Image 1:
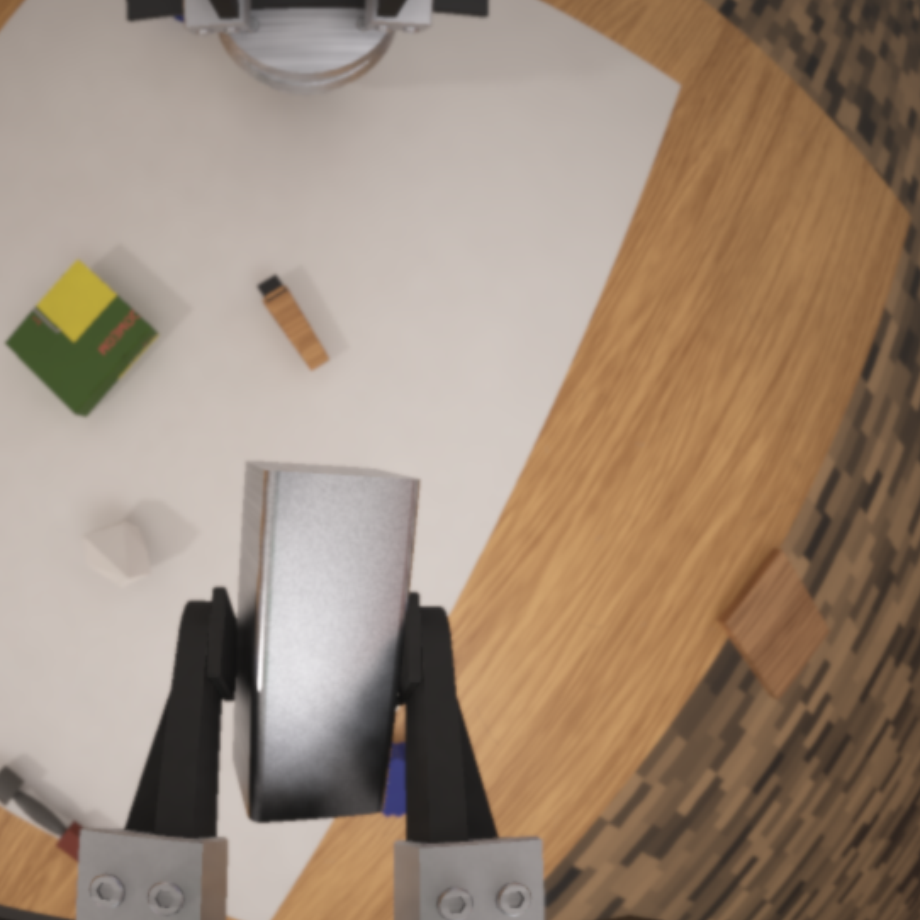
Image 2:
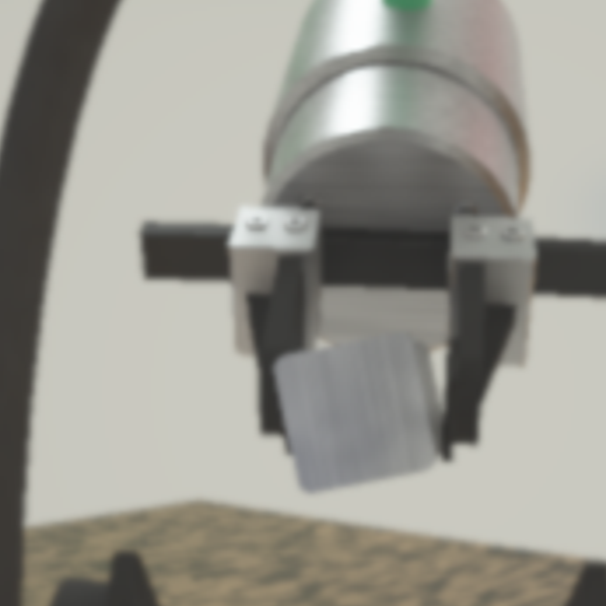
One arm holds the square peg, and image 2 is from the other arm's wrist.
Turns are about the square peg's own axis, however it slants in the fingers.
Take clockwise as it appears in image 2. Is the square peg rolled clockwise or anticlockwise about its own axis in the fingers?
anticlockwise
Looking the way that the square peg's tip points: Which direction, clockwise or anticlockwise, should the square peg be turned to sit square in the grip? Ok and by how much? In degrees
anticlockwise, 14°
